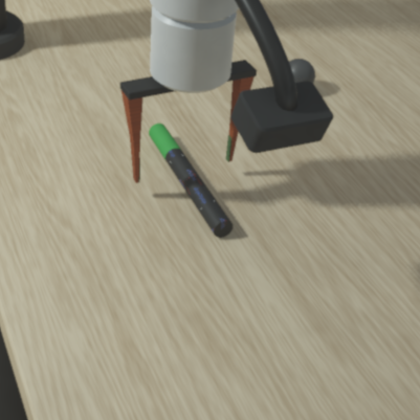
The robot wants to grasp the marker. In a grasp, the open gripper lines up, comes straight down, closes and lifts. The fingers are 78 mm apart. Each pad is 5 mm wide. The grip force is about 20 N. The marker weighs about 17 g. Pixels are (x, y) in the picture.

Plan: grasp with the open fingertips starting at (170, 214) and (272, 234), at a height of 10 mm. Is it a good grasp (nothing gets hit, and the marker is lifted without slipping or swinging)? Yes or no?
No
